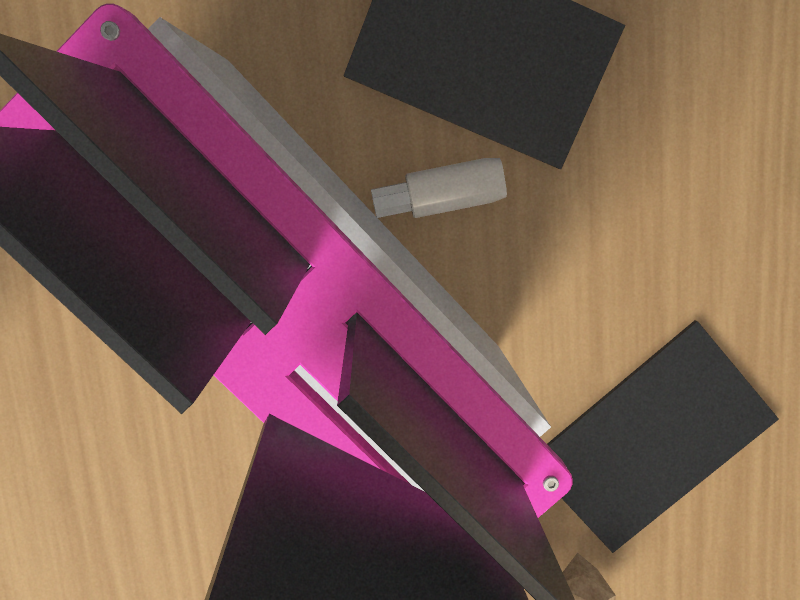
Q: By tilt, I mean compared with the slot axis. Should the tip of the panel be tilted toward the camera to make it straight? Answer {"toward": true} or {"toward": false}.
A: {"toward": true}
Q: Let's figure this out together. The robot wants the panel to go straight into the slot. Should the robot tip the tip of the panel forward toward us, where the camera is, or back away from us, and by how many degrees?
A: Forward toward us, 2.7 degrees.
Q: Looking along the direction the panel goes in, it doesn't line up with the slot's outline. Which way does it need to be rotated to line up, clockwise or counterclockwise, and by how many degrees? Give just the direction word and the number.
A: clockwise 17.4
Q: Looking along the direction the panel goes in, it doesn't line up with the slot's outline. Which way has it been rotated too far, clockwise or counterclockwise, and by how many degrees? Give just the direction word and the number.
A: counterclockwise 17.4
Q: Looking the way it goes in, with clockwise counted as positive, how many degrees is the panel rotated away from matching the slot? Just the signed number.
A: -17.4
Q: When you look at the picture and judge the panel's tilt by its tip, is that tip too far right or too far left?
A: The tip is too far left.
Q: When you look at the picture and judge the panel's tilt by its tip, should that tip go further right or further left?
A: The tip should go further right.
